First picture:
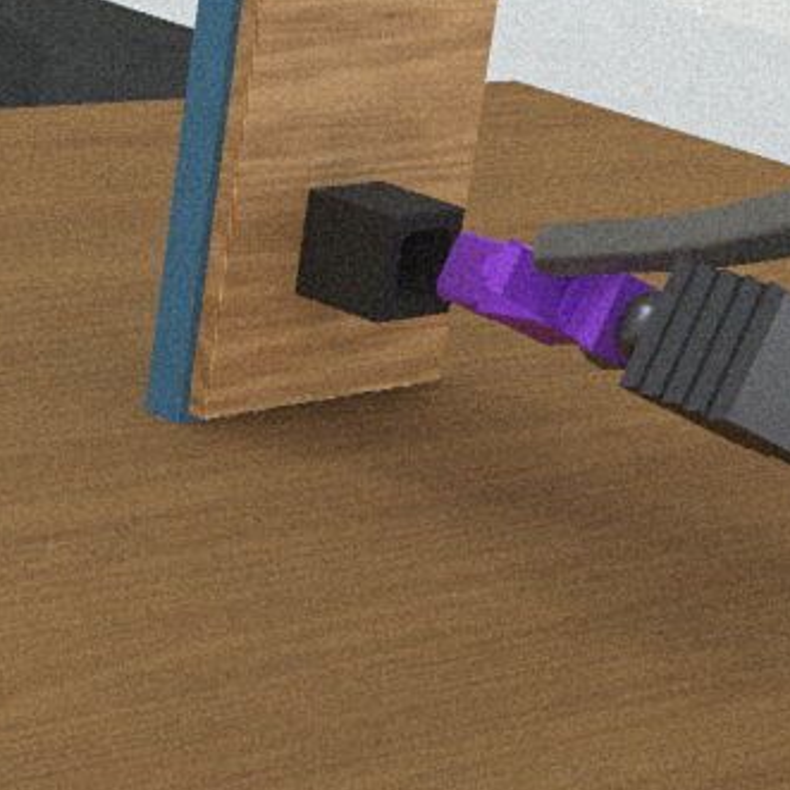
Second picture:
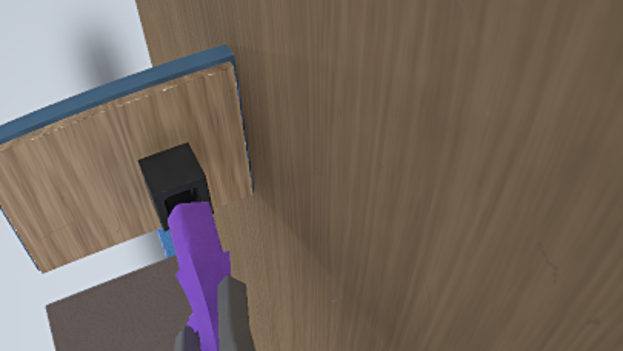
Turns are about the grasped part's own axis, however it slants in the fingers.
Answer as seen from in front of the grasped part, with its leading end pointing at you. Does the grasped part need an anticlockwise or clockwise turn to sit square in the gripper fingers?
anticlockwise

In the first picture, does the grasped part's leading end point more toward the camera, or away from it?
away

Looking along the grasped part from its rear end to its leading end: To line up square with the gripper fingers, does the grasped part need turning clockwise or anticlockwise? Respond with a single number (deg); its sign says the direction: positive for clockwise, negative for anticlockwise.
22

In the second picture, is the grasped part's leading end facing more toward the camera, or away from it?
away
